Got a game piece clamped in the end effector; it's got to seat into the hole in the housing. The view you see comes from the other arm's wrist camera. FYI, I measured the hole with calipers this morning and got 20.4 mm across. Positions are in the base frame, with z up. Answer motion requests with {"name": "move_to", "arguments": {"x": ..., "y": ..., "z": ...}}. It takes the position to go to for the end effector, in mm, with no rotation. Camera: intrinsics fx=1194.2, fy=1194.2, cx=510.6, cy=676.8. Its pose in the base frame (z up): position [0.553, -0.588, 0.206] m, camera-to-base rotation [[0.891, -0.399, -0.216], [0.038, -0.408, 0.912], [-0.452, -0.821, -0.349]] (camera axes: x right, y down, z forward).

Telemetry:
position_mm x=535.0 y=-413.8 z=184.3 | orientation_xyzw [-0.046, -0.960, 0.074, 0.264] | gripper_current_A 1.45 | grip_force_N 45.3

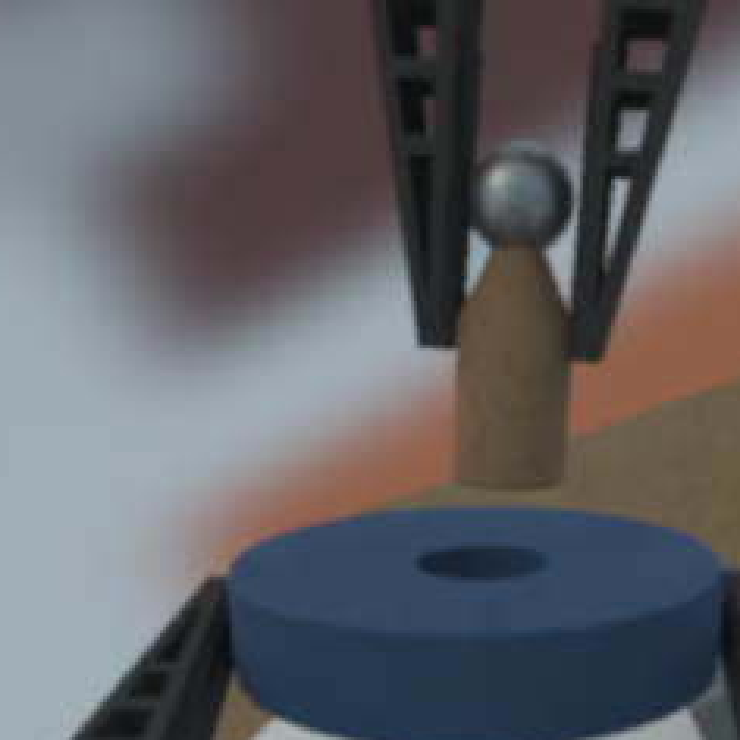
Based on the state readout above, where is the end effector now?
x=535.0 y=-413.8 z=184.3
